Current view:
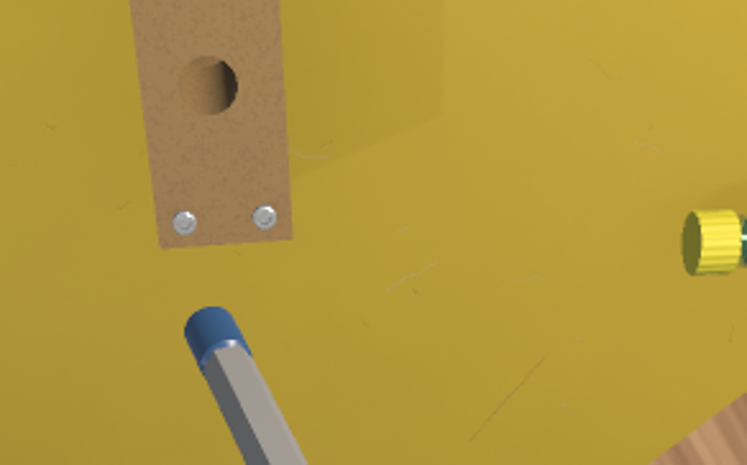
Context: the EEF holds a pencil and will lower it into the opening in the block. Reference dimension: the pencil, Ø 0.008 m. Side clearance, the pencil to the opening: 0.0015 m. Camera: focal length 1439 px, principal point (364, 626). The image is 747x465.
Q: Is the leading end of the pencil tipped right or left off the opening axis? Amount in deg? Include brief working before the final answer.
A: Leading end at (207, 325)
30 mm back along its center line: (265, 441)
If it were straight, that would be at (214, 430)
The difference has a component of 50.1 px right
At about 7.22 px/mm, that's 50.1 / 7.22 = 6.9 mm
Its back end leans asin(6.9 / 30) = 13° that way, so its leading end points left
=> Left, 13 degrees

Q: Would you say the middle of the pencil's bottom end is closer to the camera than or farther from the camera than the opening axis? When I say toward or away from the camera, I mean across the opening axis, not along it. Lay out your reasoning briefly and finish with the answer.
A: Leading end at (207, 325), opening at (208, 86)
Gap along the axis ≈ 72.9 mm
Pushed straight in, it lands at (195, 142)
Its miss has a component of 55.3 px farther from the camera
Scale that way ≈ 5.24 px/mm
Offset = 55.3 / 5.24 = 10.6 mm
=> Farther

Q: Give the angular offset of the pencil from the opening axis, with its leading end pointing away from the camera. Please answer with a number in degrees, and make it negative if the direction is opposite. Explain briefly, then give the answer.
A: Leading end at (207, 325)
30 mm back along its center line: (265, 441)
If it were straight, that would be at (214, 430)
The difference has a component of 18.3 px farther from the camera
At about 6.11 px/mm, that's 18.3 / 6.11 = 3.0 mm
Its back end leans asin(3.0 / 30) = 6° that way, so its leading end points closer to the camera
=> -6

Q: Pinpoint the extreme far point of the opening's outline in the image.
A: (210, 115)

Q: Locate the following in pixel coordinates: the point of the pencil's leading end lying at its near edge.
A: (206, 308)

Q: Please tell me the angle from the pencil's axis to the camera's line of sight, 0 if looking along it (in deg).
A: 36 degrees
